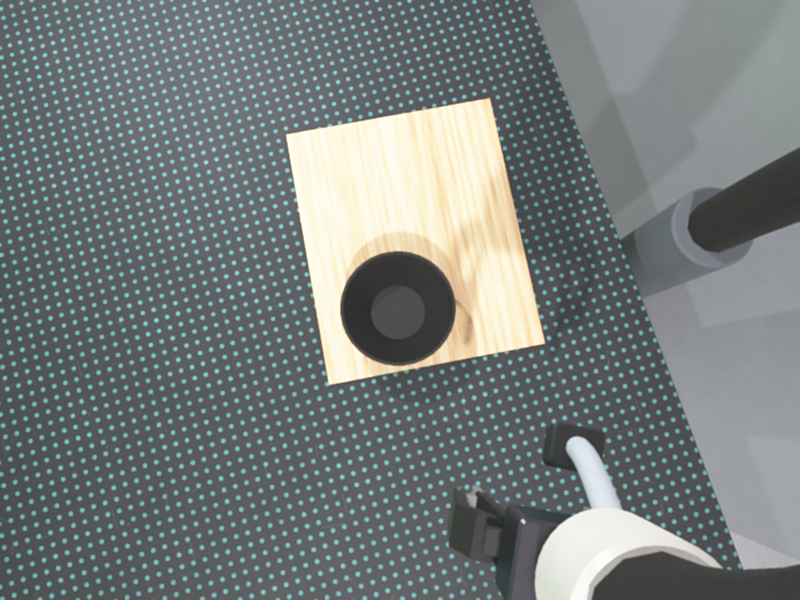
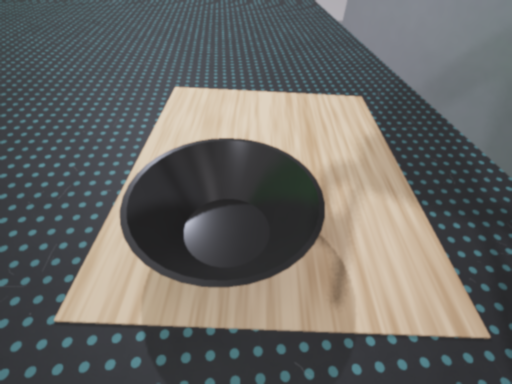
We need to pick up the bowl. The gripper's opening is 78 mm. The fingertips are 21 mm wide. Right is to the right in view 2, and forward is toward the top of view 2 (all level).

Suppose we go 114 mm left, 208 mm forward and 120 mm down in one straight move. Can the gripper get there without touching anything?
Yes.
